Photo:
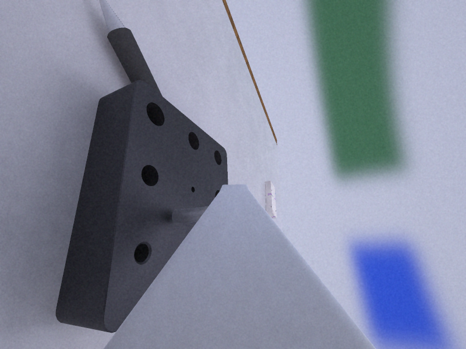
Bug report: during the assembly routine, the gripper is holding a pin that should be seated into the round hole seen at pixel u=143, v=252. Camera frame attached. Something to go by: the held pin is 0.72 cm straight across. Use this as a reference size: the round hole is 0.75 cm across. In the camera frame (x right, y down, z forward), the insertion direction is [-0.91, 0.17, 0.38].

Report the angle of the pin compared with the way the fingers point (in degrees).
70°
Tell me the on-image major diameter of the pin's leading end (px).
14 px
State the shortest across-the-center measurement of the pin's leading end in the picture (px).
9 px
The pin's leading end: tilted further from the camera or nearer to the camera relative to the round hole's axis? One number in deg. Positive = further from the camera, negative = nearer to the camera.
-1
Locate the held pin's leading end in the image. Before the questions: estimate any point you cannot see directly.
(176,216)
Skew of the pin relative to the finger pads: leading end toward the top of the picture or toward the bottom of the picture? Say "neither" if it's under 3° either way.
down
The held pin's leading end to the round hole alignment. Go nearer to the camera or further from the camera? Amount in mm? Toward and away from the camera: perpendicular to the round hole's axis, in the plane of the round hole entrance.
nearer, 17.7 mm
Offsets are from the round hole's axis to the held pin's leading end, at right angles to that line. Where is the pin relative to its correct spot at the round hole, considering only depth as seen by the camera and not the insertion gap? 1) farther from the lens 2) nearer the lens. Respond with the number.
1
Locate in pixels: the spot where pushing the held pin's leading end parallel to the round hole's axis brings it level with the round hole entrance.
(172,216)
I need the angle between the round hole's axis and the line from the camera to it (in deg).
42°
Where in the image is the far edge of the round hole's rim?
(150,251)
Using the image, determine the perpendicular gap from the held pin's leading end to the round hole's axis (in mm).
23.5 mm
